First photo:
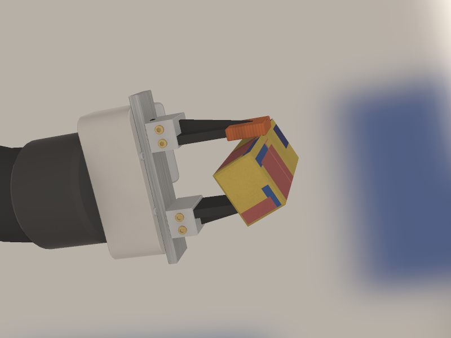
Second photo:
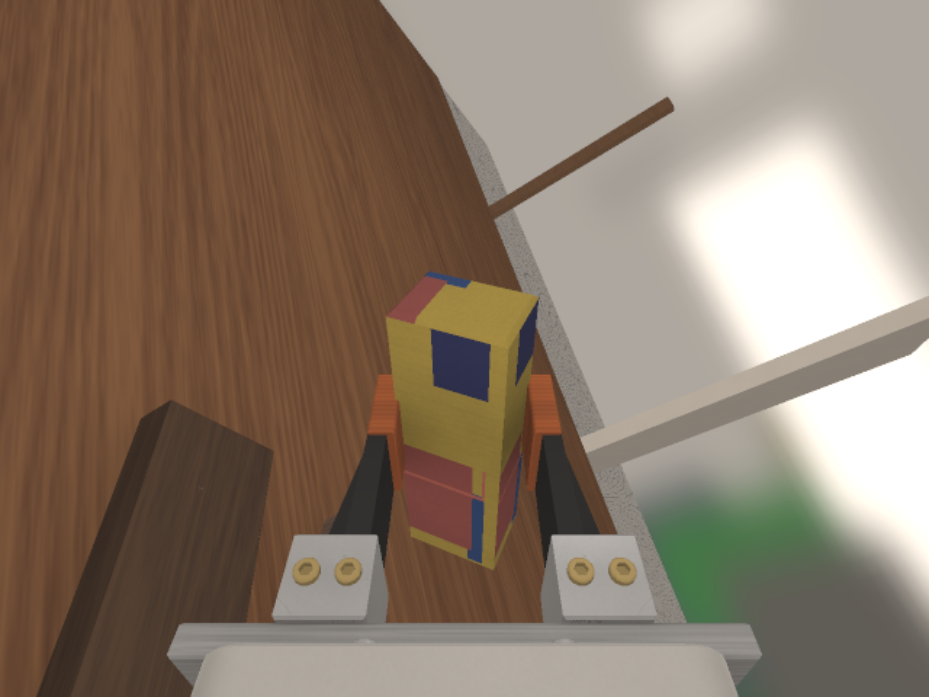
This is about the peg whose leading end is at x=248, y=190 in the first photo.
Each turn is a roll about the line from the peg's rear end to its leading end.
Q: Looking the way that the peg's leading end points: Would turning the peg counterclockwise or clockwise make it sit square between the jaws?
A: counterclockwise
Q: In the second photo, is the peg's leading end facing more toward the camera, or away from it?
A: away
